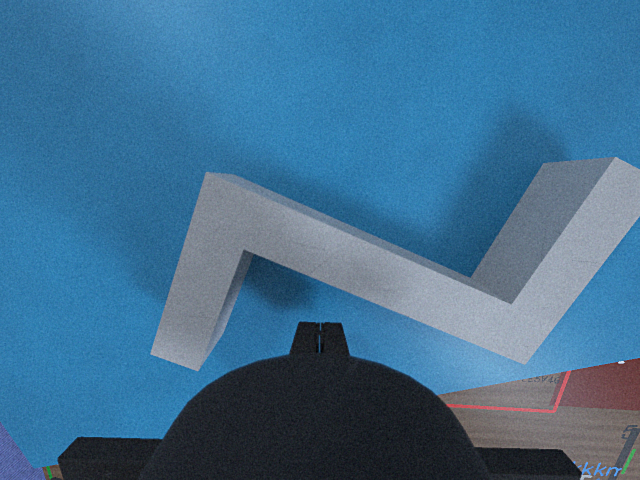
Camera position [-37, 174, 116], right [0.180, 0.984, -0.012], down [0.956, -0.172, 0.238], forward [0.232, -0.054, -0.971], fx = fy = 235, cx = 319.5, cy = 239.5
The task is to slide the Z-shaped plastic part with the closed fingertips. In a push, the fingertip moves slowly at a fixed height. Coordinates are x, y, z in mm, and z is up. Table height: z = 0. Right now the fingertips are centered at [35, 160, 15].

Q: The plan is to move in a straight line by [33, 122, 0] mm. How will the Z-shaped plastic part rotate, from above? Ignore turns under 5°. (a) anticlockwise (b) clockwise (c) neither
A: c

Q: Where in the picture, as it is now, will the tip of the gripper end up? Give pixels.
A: [575, 355]
